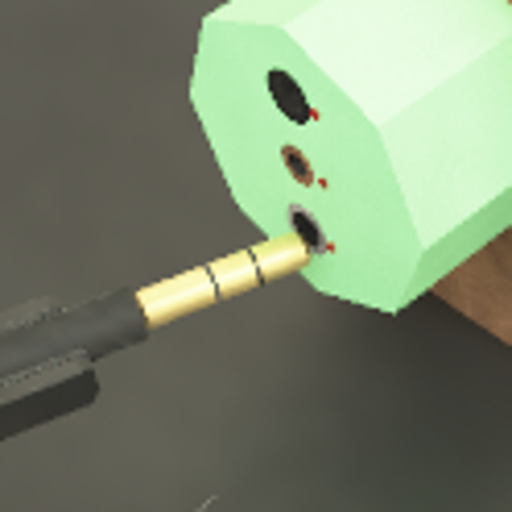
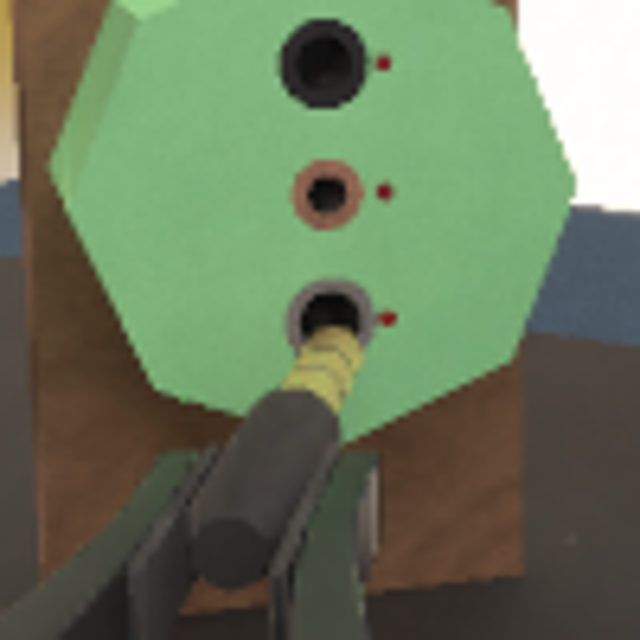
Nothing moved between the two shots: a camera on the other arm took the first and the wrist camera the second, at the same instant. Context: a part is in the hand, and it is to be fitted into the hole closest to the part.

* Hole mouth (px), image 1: (306, 229)
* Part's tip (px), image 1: (305, 246)
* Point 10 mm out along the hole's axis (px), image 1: (261, 261)
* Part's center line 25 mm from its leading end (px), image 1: (166, 301)
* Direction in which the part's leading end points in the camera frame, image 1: [0.89, -0.37, 0.26]
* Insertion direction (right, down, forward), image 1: [0.70, -0.55, 0.45]
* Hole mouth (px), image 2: (330, 322)
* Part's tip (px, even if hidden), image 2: (334, 353)
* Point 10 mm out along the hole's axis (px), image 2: (349, 342)
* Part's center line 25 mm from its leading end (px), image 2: (300, 419)
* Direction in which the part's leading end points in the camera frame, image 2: [0.00, -0.18, 0.98]
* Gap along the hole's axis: 0.9 mm
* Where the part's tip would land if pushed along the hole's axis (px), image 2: (333, 351)
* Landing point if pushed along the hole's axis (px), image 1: (309, 243)
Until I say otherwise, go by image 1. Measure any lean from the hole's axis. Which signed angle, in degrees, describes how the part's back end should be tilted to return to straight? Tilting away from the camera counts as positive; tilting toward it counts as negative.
-13°
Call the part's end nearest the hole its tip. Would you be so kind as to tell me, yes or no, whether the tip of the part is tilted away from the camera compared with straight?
No
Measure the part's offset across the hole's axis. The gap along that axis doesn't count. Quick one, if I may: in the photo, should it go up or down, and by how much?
Up, 2.2 mm
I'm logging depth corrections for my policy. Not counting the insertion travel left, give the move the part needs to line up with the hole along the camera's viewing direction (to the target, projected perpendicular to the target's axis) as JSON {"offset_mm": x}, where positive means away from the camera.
{"offset_mm": -2.4}
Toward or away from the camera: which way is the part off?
Away from the camera
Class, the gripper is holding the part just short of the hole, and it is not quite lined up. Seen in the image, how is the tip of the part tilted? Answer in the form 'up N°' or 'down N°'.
down 14°
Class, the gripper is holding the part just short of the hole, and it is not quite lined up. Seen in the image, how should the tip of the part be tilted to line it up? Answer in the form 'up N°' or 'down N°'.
up 14°
